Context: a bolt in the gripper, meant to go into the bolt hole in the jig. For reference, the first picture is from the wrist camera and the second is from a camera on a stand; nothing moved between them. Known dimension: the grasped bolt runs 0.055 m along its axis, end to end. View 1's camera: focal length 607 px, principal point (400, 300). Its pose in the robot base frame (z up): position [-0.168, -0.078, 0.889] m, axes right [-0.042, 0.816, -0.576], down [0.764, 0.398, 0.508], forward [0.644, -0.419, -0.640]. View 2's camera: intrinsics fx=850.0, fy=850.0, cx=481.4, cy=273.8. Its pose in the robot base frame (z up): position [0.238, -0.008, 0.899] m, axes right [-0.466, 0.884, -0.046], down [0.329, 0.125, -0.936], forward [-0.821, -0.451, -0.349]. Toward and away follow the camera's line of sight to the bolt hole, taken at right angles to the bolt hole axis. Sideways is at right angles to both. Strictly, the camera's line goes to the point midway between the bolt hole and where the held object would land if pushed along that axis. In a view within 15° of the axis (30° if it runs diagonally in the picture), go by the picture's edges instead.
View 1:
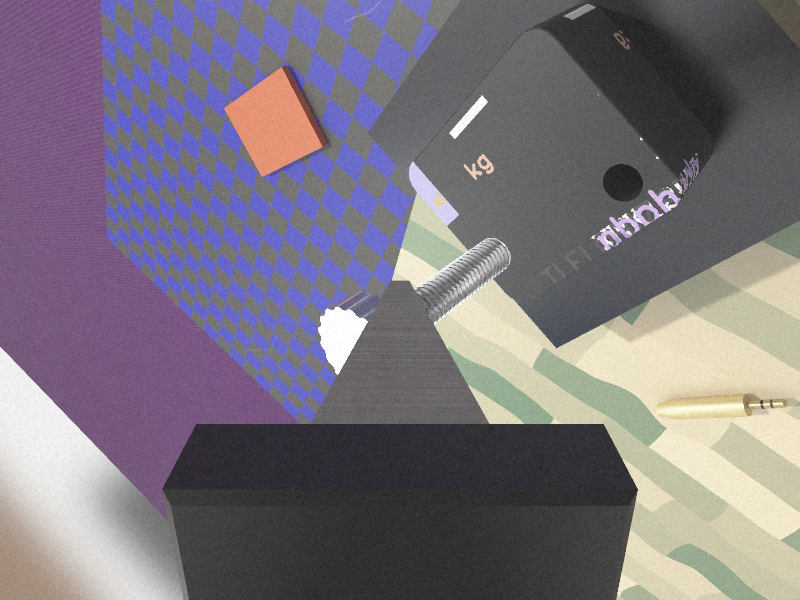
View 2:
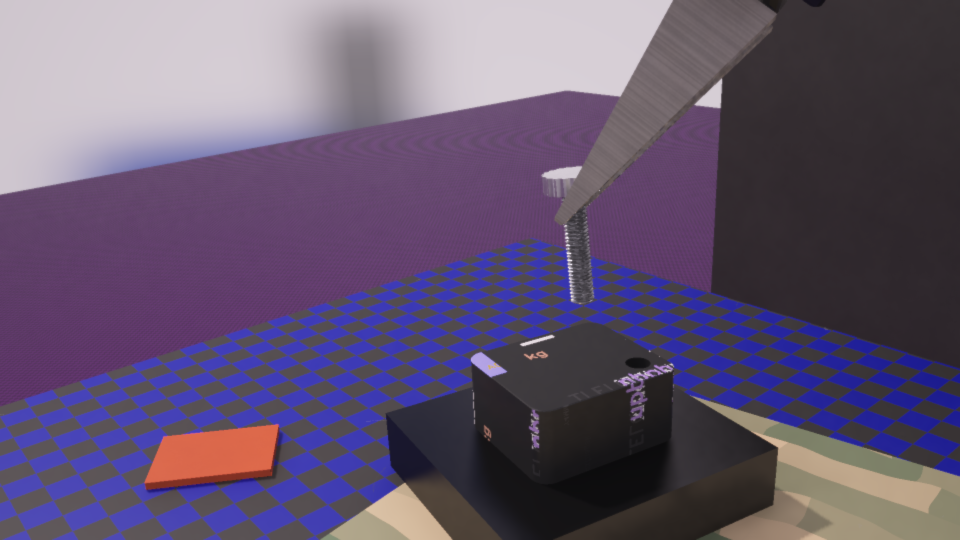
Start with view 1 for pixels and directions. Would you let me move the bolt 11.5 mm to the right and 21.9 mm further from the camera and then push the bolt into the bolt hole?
Not yet. That move goes the wrong way. Swing the bolt's back end 5 degrees to the right, pivoting on its tip. Shift the bolt 11.5 mm to the right and 21.9 mm nearer to the camera. Then slide it straight in.
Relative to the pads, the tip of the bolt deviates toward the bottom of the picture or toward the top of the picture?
Up
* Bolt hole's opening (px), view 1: (622, 183)
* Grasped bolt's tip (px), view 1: (496, 253)
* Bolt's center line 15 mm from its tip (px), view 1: (463, 277)
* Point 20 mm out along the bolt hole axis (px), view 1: (595, 213)
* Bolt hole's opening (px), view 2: (637, 362)
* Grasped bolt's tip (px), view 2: (582, 300)
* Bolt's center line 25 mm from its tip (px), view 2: (577, 243)
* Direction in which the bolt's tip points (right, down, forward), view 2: [0.12, 0.95, 0.29]
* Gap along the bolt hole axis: 32.2 mm
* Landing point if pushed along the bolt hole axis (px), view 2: (583, 369)
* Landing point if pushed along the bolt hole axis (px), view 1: (546, 205)
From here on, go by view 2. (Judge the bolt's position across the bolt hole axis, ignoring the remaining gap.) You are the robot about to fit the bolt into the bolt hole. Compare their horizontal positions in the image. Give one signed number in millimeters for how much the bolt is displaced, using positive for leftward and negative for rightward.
+23.6 mm
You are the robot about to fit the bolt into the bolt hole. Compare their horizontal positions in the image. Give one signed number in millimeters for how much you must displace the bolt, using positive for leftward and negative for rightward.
-23.6 mm
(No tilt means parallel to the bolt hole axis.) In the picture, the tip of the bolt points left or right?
right
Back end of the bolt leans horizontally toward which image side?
Left
